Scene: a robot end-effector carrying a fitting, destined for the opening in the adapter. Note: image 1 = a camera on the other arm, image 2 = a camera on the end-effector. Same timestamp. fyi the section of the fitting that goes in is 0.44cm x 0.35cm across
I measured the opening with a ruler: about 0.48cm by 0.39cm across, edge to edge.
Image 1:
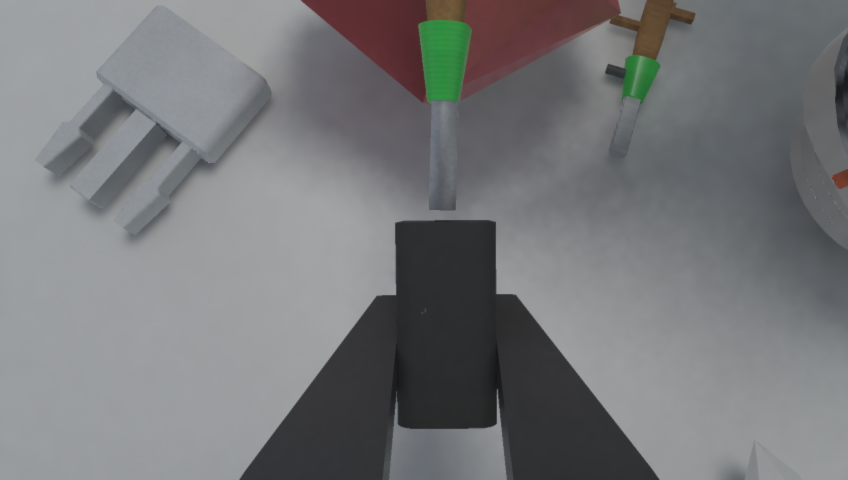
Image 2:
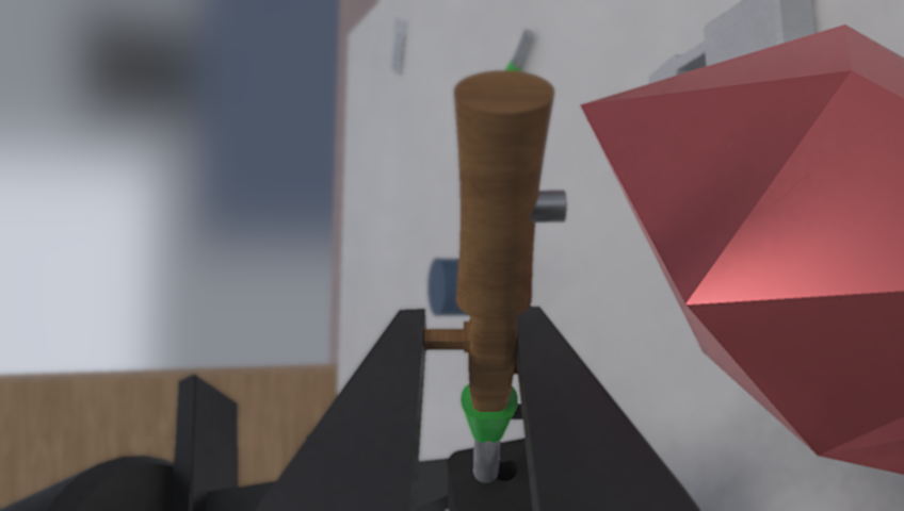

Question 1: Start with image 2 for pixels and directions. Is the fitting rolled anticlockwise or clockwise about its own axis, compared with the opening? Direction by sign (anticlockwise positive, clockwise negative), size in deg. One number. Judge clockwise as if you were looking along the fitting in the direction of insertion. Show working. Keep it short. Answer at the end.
Across its leading end, its midline runs from (473, 471) to (498, 471)
Matched to the opening, that would run from (473, 474) to (497, 469)
So it's rolled about 11° clockwise
Answer: -11
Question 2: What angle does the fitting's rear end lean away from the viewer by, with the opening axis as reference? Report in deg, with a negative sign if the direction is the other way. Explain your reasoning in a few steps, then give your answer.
Leading end at (485, 471)
50 mm back along its center line: (494, 299)
If it were straight, that would be at (494, 287)
The difference has a component of 11.8 px toward the viewer
At about 5.84 px/mm, that's 11.8 / 5.84 = 2.0 mm
Its rear end leans asin(2.0 / 50) = 2° that way, so its leading end points away from the viewer
Answer: -2
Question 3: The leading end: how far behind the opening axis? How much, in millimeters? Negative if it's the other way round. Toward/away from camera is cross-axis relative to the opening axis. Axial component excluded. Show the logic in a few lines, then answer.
Image 2: leading end at (485, 471), opening at (504, 469)
Image 1: leading end at (440, 210), opening at (436, 221)
Let g be the gap along the axis, d the offset away from image 2's camera, and s the offset to the right in image 2
s ≈ -3.3 mm
In image 2 it looks -0.8 mm out along the axis: 0.47 g + 0.88 d + 0.02 s = -0.8
In image 1 it looks 1.6 mm out along the axis: 1.0 g + 0.02 s = 1.6
Solving: g = 1.7 mm, d = -1.7 mm
Answer: -1.7
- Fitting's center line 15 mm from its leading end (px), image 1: (443, 102)
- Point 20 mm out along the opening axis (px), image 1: (434, 83)
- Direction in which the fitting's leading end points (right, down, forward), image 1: [-0.03, 1.00, 0.06]
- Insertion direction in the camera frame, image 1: [0.01, 1.00, 0.05]
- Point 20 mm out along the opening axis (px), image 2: (509, 409)
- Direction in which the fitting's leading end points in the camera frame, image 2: [0.00, 0.66, 0.75]
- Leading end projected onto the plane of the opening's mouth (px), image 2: (485, 476)
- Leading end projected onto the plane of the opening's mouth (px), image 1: (440, 221)
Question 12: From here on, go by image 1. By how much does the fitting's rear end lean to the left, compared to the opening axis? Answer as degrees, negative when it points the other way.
-2
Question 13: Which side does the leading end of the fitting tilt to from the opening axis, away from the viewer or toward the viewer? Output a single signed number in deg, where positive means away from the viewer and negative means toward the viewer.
1
